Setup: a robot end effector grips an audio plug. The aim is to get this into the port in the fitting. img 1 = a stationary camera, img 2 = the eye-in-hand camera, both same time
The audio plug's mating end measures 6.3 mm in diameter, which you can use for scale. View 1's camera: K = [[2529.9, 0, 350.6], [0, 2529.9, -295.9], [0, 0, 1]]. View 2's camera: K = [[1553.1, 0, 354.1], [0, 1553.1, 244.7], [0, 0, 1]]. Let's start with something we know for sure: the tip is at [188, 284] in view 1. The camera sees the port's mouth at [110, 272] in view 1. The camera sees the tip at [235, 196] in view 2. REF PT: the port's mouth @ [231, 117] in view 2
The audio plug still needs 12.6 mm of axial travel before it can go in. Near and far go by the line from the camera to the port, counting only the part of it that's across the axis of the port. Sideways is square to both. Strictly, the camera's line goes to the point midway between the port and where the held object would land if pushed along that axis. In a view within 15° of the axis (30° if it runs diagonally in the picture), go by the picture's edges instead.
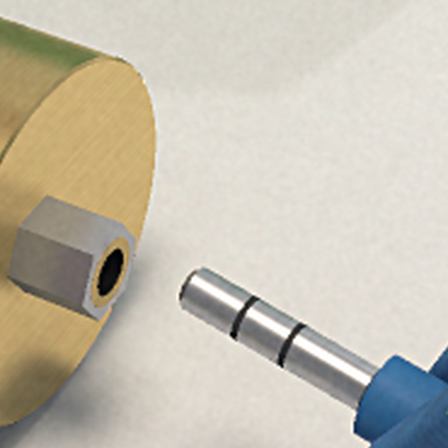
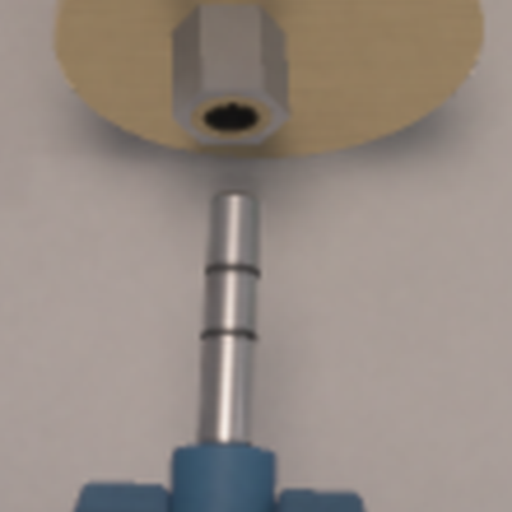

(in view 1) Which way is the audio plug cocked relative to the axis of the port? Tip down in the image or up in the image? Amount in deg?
Up, 9°

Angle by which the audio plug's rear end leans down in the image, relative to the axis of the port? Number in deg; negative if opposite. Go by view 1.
9
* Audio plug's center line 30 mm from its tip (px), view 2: [224, 453]
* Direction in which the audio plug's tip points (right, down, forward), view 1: [-0.85, -0.40, 0.35]
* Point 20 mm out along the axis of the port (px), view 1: [236, 320]
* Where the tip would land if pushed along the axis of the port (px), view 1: [109, 254]

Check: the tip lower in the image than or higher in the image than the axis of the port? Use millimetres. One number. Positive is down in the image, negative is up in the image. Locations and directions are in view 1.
-2

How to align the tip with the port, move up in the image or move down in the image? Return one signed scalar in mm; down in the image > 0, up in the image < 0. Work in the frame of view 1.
2
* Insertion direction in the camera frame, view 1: [-0.89, -0.24, 0.39]

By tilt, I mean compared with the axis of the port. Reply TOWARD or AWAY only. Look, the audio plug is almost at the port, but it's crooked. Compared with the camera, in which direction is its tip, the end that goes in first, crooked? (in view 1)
TOWARD
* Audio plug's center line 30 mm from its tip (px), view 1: [376, 394]

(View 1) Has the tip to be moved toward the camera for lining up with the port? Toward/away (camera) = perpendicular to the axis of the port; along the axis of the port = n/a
No

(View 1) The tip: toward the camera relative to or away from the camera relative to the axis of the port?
Toward
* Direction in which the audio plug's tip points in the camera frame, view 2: [0.02, -0.95, 0.31]
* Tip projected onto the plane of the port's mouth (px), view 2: [232, 103]
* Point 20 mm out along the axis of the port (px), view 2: [236, 266]

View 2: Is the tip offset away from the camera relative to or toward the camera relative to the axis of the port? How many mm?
Toward, 3 mm
